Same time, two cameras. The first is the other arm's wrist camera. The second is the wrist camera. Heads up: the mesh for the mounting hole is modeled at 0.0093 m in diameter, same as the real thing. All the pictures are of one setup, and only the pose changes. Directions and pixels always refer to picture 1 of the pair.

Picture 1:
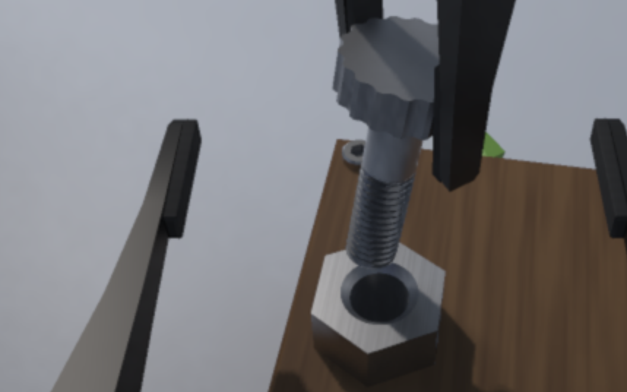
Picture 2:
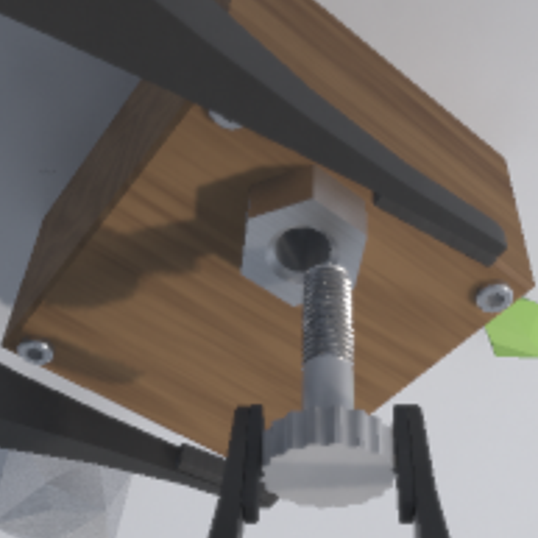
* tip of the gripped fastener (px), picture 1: [370, 251]
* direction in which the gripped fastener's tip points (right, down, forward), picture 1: [-0.16, 0.76, 0.63]

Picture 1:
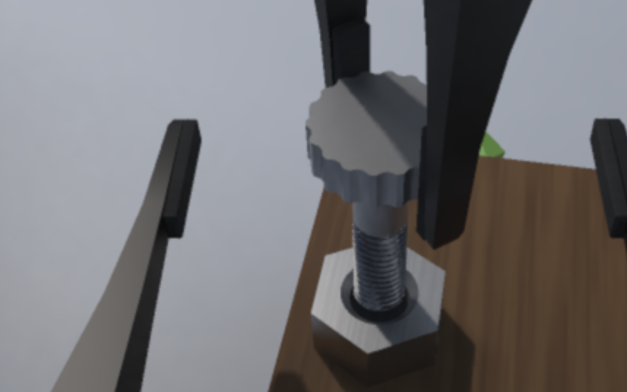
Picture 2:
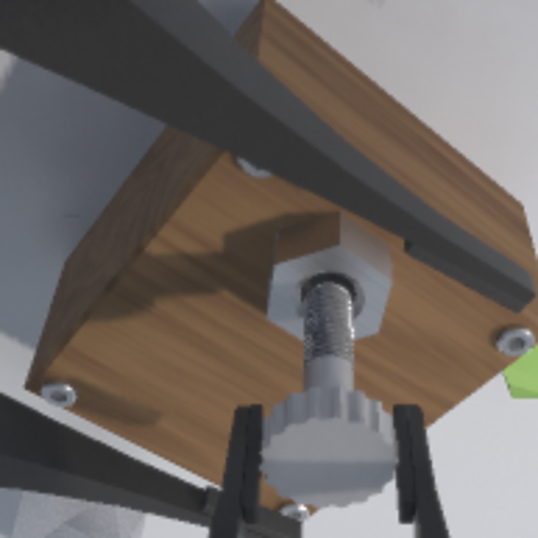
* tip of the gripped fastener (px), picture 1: [379, 291]
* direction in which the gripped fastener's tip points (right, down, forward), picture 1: [-0.01, 0.70, 0.71]

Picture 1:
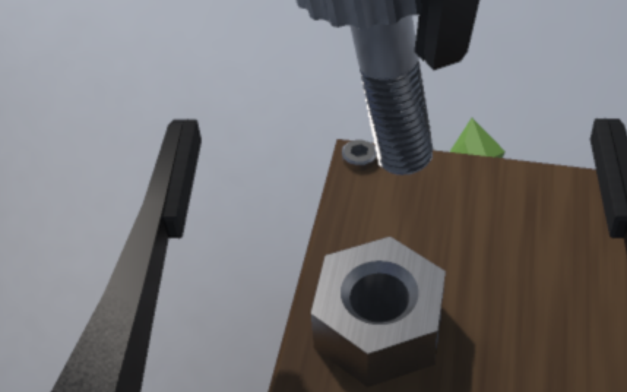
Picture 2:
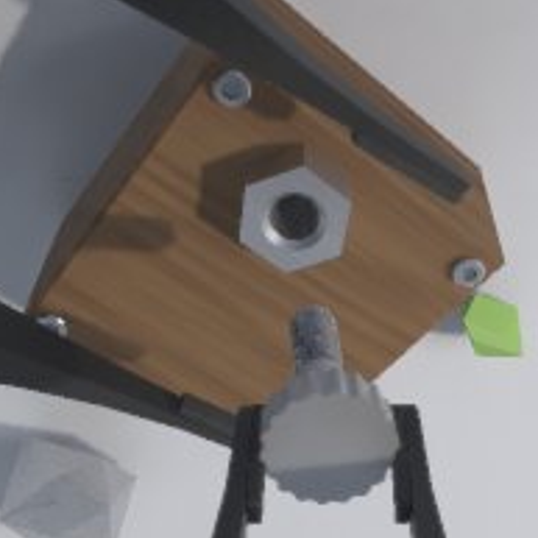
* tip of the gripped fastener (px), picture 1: [406, 156]
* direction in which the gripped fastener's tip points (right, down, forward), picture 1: [0.14, 0.69, 0.71]

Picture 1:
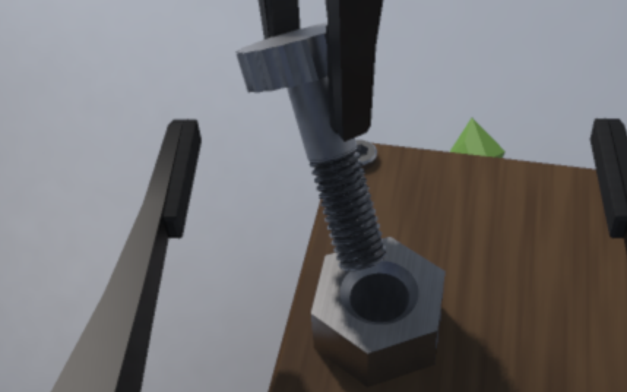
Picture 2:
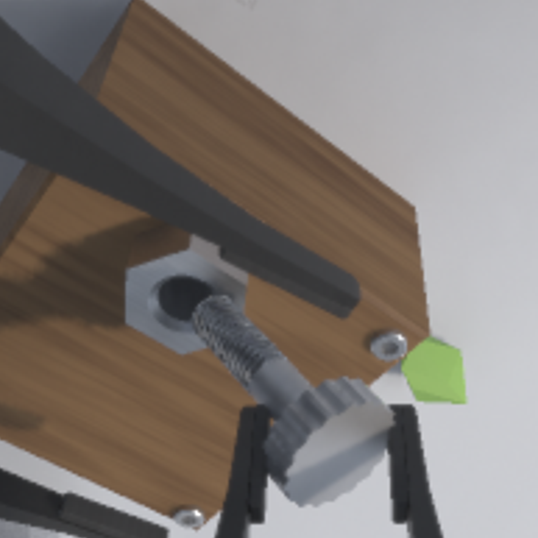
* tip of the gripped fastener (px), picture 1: [363, 261]
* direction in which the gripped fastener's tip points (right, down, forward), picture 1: [0.26, 0.94, 0.23]

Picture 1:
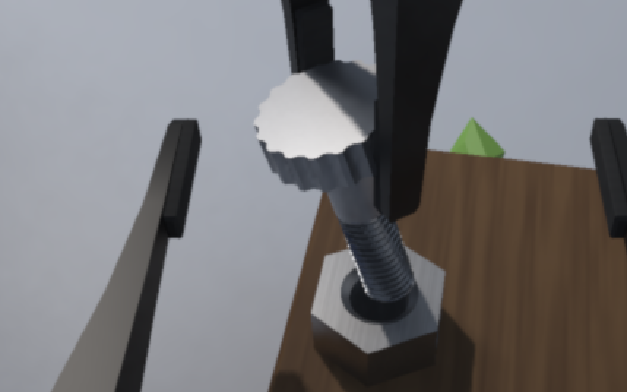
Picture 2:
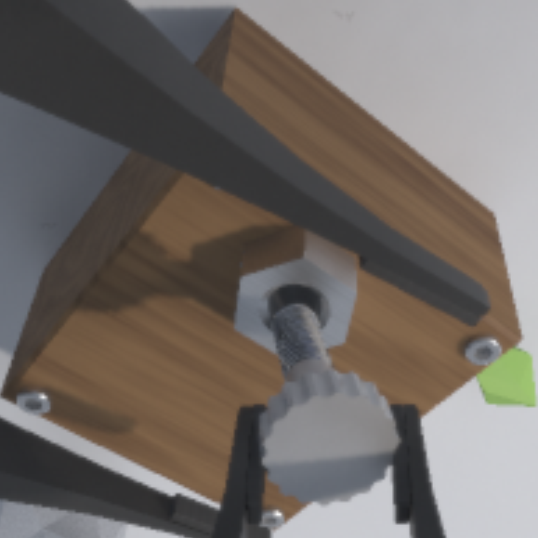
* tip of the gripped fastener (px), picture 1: [390, 282]
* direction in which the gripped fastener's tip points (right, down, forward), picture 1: [0.23, 0.72, 0.66]

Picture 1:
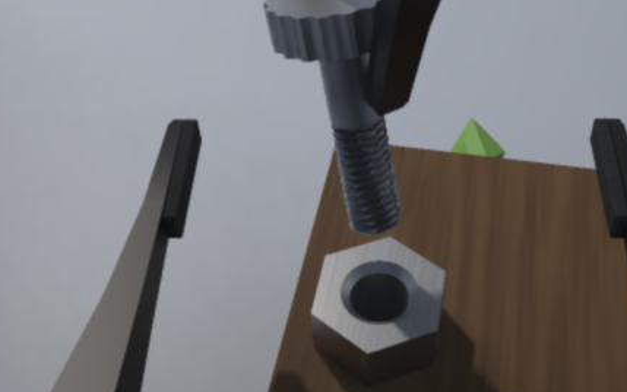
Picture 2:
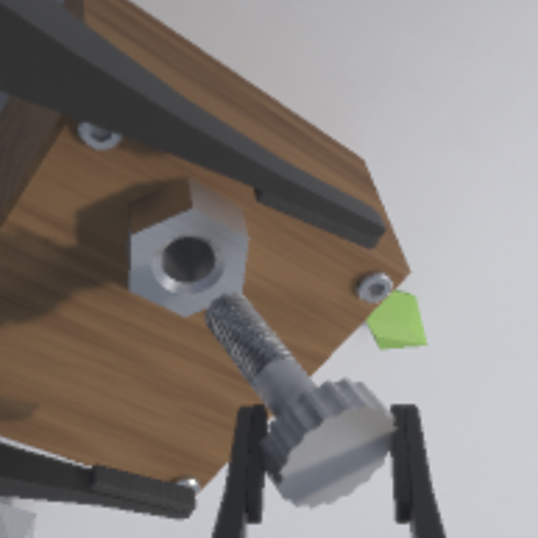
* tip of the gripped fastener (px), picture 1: [375, 221]
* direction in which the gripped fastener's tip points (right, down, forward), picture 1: [0.14, 0.87, 0.47]
